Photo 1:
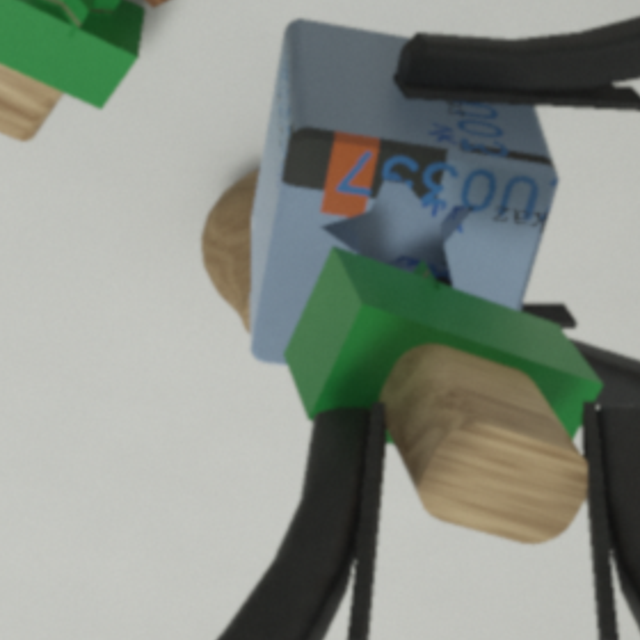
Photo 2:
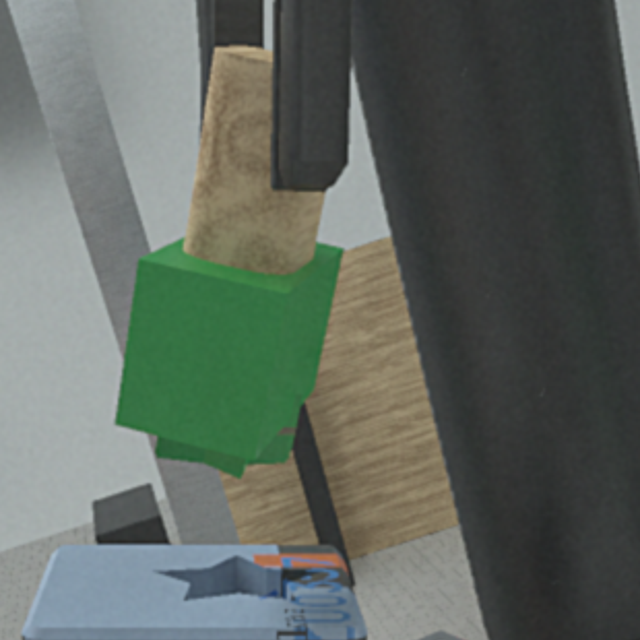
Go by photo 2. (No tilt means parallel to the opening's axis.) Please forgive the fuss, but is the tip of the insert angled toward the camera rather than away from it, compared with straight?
No
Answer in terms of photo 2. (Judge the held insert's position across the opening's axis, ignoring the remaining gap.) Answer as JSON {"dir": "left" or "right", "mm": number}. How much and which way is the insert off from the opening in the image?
{"dir": "left", "mm": 3.3}
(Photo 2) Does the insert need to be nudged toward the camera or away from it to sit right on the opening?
Away from it
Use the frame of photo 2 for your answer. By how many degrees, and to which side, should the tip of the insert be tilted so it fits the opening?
10° to the right
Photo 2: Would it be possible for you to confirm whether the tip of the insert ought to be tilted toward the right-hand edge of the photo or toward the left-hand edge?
It ought to be tilted toward the right-hand edge.
